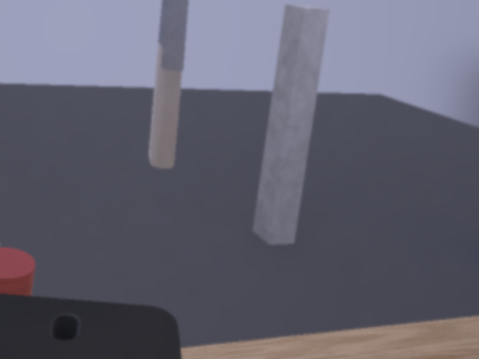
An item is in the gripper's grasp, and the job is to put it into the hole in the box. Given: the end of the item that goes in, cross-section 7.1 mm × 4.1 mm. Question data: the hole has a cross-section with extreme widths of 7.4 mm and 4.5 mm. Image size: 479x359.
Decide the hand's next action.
Swing the item's back end 2.1° to the left, pivoting on its leading end. Twist it 3.0° clockwise, as seen from its back end. Shift the item 15.7 mm to the left and 3.5 mm toward the viewer. Then guide it straight in.

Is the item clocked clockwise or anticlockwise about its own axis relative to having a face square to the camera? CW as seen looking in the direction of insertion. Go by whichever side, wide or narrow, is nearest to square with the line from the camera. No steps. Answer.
Anticlockwise
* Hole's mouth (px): [65, 325]
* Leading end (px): [161, 161]
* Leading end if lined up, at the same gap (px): [69, 163]
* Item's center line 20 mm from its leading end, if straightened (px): [166, 47]
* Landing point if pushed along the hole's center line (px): [154, 320]
